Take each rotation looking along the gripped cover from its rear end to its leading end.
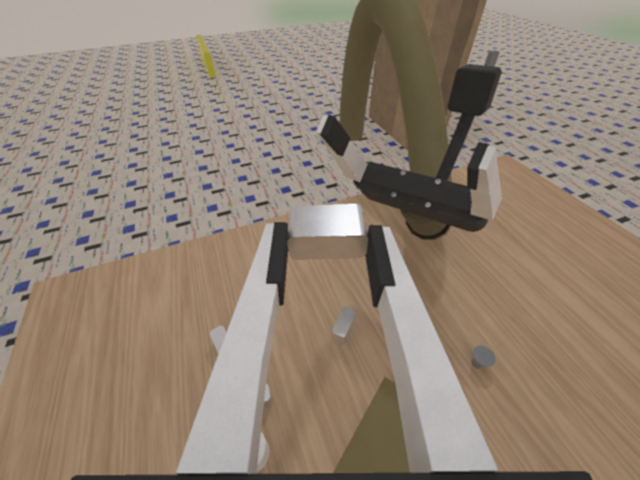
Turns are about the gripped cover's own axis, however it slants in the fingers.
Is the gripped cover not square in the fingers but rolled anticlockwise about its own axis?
Yes
